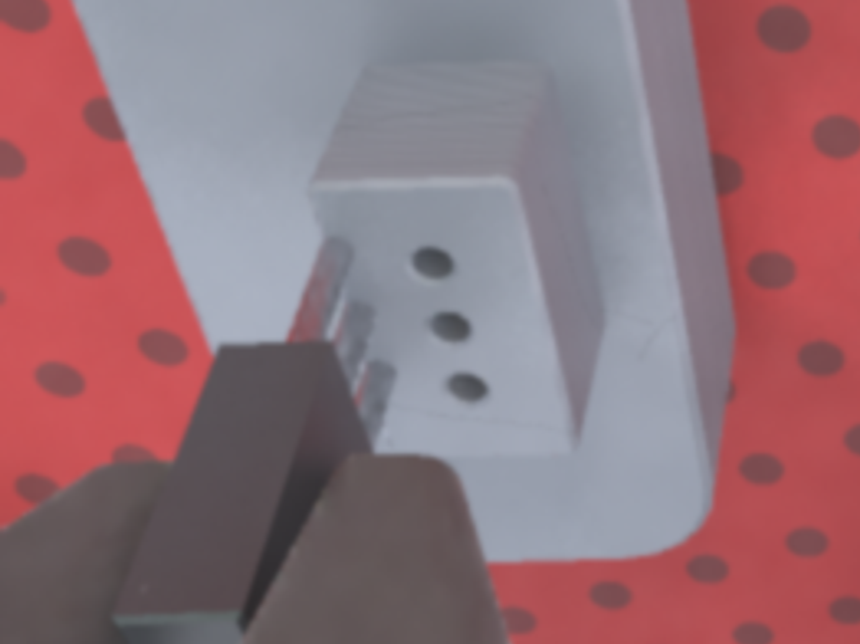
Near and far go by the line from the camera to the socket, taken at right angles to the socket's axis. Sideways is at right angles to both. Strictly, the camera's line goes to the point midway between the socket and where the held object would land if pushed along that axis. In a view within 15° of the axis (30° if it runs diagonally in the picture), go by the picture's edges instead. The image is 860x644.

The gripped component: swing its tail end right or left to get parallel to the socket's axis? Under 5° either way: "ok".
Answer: ok
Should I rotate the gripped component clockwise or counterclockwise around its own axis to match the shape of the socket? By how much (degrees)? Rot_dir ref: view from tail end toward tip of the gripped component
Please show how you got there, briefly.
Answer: Across its tip, its midline runs from x=344, y=313 to x=374, y=312
Matched to the socket, that would run from x=344, y=313 to x=374, y=312
So it's rolled about 0°
Final answer: 0°
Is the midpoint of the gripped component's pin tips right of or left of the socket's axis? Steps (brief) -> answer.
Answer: Tip at x=359, y=312, socket at x=449, y=330
Gap along the axis ≈ 0.5 mm
Pushed straight in, it lands at x=361, y=307
Its miss has a component of 90.5 px left
Scale that way ≈ 16.88 px/mm
Offset = 90.5 / 16.88 = 5.4 mm
Final answer: left
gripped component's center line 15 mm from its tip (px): x=301, y=493
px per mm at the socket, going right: 16.7
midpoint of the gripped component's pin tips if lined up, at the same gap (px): x=447, y=335
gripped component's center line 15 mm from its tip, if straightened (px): x=294, y=482
